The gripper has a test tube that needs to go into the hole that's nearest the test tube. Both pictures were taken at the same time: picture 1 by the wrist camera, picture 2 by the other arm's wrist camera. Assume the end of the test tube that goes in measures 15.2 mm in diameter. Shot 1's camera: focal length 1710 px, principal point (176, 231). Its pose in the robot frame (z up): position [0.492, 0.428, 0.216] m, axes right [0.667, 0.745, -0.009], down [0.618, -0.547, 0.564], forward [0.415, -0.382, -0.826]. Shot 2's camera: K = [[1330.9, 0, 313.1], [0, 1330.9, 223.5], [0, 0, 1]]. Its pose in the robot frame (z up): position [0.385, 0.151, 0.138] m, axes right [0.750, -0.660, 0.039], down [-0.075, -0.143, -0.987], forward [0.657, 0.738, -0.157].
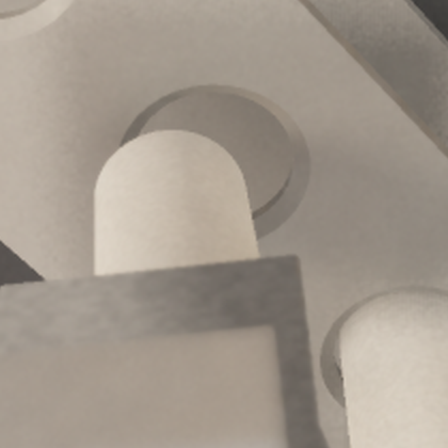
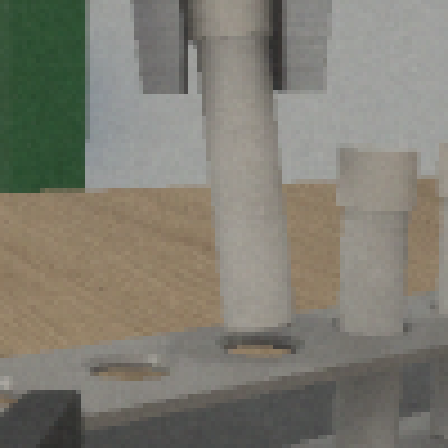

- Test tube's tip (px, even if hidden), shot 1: (170, 195)
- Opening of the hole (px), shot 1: (213, 169)
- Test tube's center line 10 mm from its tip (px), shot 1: (174, 241)
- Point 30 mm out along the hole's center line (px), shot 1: (216, 350)
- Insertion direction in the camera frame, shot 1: [0.01, -0.56, 0.83]
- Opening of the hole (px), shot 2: (259, 344)
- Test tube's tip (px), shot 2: (259, 326)
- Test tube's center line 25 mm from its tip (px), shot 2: (248, 209)
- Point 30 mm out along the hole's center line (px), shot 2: (264, 206)
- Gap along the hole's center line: 5 mm
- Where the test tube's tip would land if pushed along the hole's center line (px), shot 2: (259, 349)
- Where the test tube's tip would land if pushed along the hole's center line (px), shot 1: (170, 169)

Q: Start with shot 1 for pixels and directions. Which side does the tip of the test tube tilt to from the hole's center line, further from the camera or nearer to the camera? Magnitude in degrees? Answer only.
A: 8° further

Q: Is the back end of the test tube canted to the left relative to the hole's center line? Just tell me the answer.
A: No

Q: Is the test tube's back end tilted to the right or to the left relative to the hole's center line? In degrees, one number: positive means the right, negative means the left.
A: +3

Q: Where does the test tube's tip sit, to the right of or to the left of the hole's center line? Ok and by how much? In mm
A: 4 mm left

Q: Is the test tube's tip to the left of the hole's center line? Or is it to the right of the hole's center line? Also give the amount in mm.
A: 4 mm left

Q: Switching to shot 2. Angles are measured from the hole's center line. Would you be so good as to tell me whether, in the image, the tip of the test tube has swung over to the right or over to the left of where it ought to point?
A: It has swung 7° over to the right.

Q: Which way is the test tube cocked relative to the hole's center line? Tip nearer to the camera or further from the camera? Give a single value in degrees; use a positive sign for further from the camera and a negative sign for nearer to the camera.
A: -4

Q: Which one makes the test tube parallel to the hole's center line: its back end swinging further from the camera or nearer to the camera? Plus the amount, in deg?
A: 4° nearer
